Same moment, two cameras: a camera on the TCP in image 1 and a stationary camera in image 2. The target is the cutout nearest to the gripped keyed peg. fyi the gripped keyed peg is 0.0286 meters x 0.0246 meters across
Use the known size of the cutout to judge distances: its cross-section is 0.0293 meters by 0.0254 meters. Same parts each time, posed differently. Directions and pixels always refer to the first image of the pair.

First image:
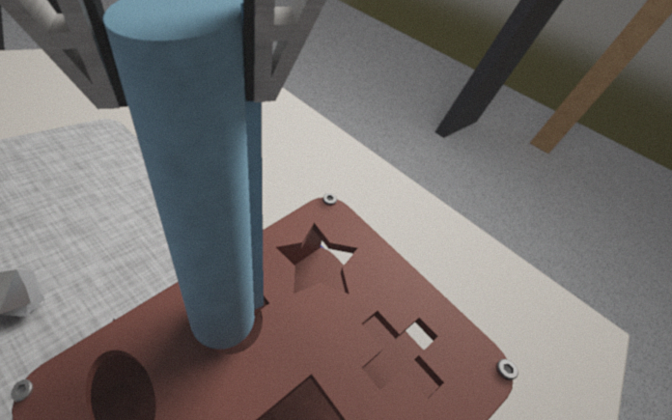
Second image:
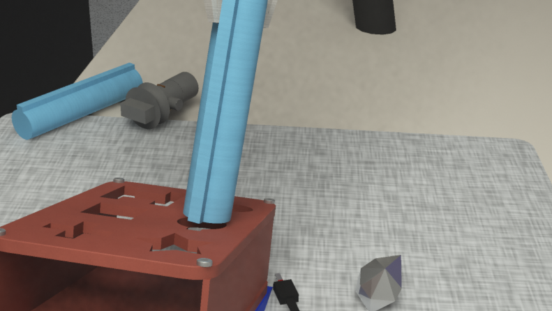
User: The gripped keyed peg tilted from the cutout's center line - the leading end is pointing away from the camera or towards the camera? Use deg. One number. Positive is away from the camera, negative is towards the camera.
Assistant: -5
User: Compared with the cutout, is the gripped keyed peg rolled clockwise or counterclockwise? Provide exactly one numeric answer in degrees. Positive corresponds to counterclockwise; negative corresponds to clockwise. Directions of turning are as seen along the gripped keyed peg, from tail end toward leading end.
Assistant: -9
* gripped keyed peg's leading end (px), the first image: (222, 316)
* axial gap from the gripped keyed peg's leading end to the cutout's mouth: 4 mm

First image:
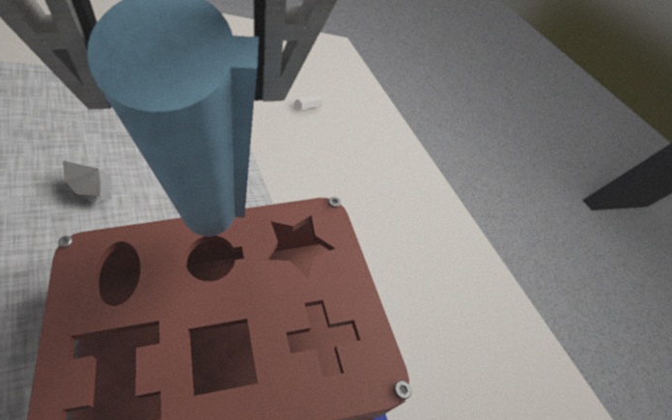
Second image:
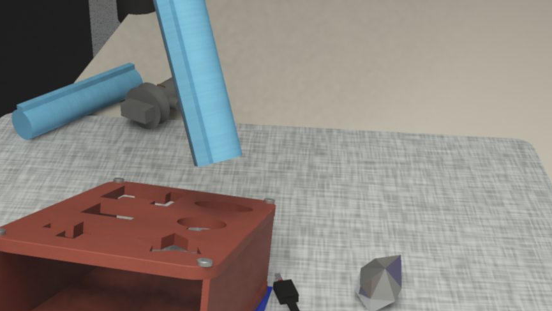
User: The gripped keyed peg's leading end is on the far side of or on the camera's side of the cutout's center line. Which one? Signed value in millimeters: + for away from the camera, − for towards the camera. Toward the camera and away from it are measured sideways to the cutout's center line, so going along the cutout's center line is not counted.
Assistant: 6
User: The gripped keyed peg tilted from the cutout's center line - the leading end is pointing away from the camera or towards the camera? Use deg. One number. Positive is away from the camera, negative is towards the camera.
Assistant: 20
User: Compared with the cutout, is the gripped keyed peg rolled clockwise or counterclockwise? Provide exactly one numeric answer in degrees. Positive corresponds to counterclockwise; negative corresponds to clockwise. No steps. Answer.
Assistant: -12
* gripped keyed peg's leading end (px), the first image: (208, 209)
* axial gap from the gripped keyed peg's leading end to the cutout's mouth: 34 mm

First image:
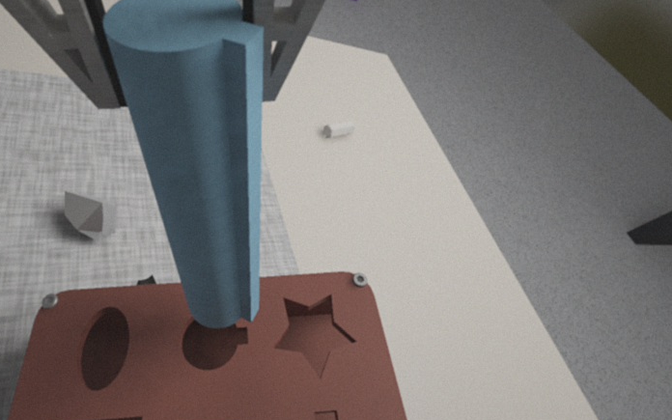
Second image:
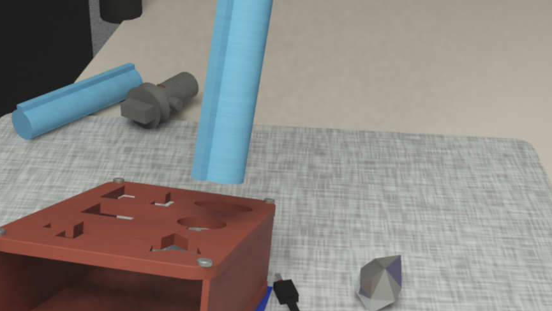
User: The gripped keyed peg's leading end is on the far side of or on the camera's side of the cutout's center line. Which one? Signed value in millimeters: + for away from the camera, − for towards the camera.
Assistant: 7
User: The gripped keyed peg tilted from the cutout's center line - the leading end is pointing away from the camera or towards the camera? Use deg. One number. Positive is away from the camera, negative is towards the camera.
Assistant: -4
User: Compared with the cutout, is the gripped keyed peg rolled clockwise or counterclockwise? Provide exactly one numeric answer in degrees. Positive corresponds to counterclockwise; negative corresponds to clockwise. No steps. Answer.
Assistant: -31
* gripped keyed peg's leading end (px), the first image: (218, 297)
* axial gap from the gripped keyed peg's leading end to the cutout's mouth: 26 mm
